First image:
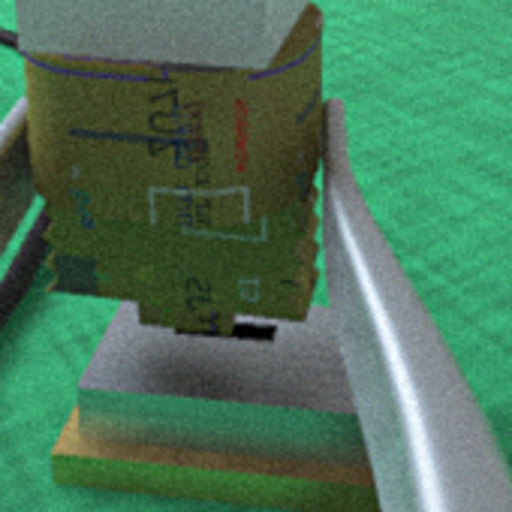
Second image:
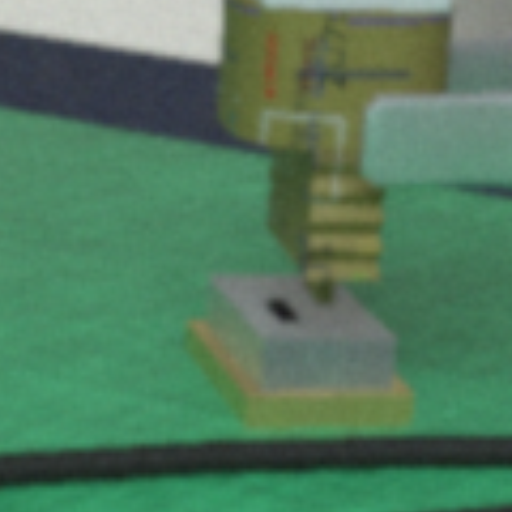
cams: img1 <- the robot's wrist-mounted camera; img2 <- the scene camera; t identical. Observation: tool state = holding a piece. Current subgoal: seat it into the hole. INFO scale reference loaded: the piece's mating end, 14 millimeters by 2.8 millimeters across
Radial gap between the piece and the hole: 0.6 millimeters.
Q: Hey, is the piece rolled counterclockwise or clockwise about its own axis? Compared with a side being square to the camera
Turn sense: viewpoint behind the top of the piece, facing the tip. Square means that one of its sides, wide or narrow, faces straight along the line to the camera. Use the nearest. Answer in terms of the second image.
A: counterclockwise
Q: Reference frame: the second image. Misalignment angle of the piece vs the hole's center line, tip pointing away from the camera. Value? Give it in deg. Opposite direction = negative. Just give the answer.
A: 0
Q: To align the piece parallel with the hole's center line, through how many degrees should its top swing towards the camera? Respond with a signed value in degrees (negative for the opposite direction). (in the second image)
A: 0
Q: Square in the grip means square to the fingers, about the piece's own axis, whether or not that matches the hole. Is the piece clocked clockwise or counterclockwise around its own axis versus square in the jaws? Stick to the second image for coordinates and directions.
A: clockwise
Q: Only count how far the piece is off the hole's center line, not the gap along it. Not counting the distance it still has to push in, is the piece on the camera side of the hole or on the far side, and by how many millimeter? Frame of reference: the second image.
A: On the camera side, 3.3 mm.
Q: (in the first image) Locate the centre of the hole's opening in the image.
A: (226, 329)
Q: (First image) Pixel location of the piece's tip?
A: (187, 324)
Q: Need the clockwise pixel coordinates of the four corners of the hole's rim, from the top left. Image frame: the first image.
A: (180, 316), (278, 325), (273, 342), (173, 333)
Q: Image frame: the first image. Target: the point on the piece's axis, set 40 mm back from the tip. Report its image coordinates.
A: (179, 66)
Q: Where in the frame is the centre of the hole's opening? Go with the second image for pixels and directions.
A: (282, 311)
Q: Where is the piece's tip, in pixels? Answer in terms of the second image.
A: (317, 294)
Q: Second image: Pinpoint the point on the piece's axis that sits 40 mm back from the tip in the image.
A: (333, 37)
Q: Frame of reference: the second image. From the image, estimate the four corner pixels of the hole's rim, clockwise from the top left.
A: (259, 299), (283, 299), (305, 322), (281, 323)
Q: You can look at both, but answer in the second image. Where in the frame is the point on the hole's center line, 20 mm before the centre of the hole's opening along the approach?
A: (289, 187)
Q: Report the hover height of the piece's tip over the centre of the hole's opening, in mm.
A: 3.8 mm
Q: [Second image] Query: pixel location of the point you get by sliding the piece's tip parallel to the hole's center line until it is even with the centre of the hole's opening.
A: (316, 318)
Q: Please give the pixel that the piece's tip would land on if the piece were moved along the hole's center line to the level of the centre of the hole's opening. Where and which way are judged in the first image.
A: (188, 347)
